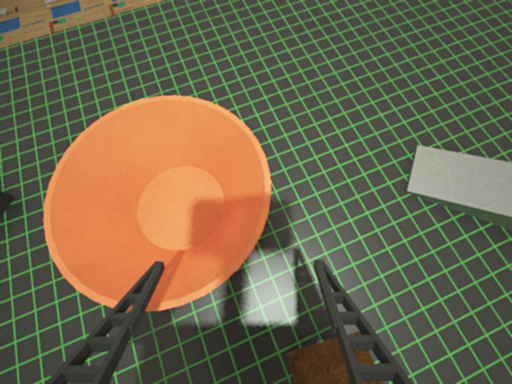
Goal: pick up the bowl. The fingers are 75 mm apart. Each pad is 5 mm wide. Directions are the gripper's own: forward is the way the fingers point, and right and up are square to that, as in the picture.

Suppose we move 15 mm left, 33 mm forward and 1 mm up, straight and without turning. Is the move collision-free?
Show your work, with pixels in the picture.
Path of the gripper's tip: (239, 263) to (219, 224)
Height above the table: 55 mm to 32 mm
Nothing is in the way.
Answer: Yes
